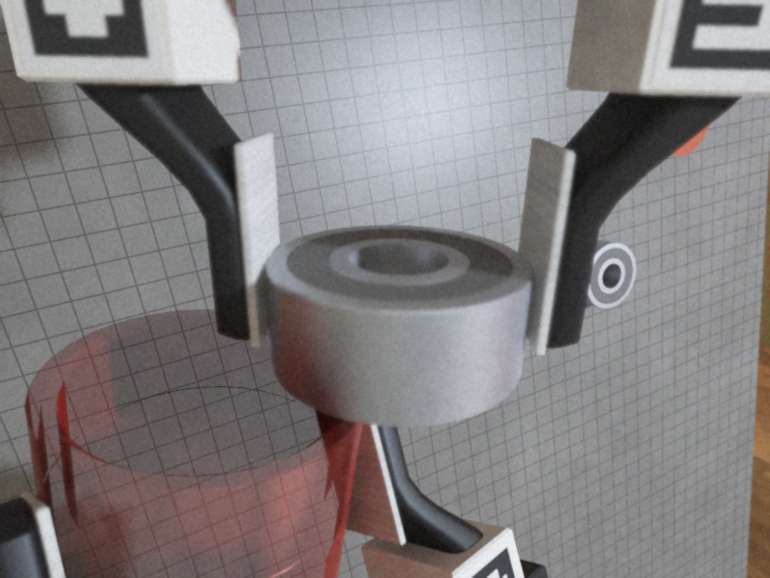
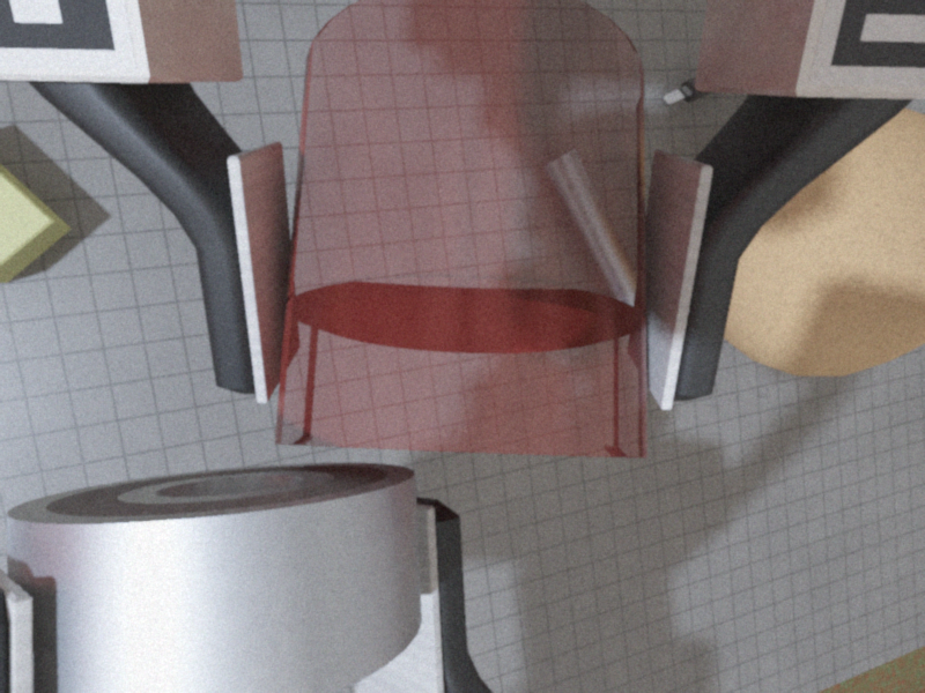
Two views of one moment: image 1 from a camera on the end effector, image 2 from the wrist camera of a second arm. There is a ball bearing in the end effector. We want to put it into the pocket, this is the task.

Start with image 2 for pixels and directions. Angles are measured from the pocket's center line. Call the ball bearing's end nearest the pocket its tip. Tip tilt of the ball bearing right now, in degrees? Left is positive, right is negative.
+6°
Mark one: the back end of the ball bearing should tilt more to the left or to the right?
left
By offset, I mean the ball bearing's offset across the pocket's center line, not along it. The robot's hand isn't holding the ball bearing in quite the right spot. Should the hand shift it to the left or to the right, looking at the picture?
It should shift it to the right.
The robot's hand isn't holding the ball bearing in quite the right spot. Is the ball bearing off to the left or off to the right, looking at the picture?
It's off to the left.
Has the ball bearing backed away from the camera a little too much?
No
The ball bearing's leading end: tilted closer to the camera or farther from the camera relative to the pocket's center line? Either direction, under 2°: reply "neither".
closer
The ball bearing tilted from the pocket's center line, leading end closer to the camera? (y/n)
yes
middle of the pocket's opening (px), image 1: [212, 375]
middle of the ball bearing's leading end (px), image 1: [396, 351]
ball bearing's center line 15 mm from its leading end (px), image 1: [399, 261]
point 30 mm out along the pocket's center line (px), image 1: [217, 170]
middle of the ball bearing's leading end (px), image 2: [231, 485]
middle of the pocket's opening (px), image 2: [460, 450]
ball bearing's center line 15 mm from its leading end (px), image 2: [236, 631]
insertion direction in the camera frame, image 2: [0.04, -0.99, 0.15]
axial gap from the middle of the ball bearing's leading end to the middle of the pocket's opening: 4 mm
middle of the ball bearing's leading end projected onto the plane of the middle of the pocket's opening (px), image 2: [235, 442]
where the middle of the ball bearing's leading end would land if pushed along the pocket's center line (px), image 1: [392, 375]
